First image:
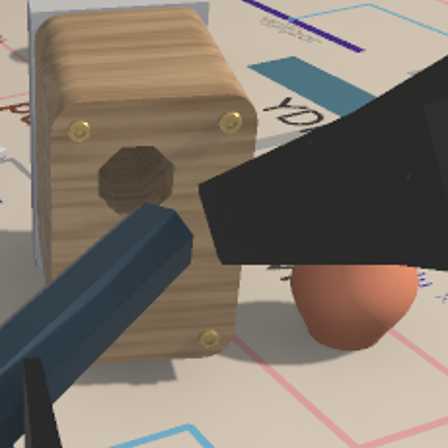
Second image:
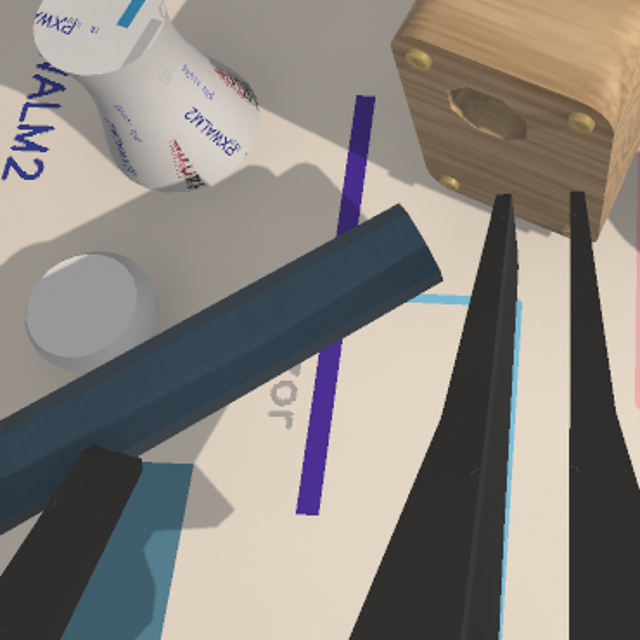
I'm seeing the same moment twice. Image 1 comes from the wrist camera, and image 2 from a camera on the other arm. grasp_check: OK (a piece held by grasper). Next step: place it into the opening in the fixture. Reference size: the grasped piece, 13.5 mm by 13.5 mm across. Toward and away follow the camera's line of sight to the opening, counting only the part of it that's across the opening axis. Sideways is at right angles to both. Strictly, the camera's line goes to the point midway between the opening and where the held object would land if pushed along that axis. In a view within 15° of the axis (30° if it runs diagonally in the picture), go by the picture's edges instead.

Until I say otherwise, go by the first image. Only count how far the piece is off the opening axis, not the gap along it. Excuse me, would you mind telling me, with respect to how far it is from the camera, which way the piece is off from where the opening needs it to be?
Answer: Too near the camera
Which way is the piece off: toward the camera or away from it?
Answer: Toward the camera, 1 mm.
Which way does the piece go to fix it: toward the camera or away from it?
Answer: Away from the camera, 1 mm.
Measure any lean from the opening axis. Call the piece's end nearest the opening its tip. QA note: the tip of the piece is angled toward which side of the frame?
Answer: Right
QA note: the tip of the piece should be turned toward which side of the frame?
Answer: Left
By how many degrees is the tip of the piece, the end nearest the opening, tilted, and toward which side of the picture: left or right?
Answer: 32° to the right
